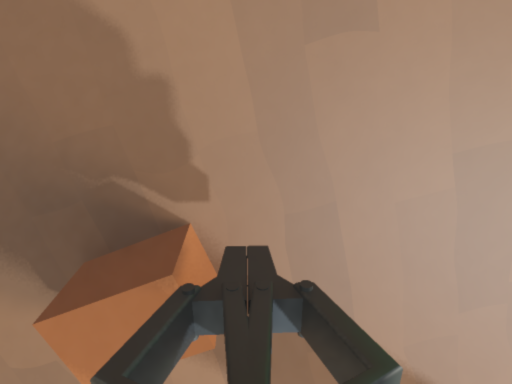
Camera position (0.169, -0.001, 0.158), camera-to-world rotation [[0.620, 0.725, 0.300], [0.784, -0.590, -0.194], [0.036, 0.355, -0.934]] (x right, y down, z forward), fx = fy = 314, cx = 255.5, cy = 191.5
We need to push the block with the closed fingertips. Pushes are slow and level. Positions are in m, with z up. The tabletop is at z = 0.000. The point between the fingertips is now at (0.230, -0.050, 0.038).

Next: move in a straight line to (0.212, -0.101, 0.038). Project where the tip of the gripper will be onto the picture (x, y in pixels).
(135, 295)

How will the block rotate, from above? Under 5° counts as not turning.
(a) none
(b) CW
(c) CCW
c
